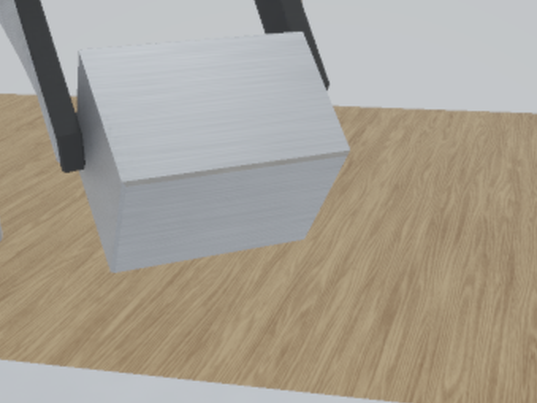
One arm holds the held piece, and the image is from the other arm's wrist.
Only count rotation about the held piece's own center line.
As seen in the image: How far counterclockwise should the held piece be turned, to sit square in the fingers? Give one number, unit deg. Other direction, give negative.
7

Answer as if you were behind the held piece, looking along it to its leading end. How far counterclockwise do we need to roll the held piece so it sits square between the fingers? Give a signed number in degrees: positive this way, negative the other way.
-7

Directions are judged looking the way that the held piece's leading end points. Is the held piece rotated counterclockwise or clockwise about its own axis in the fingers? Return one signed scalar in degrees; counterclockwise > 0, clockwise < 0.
7

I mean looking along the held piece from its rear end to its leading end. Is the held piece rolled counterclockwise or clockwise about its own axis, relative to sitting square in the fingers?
counterclockwise
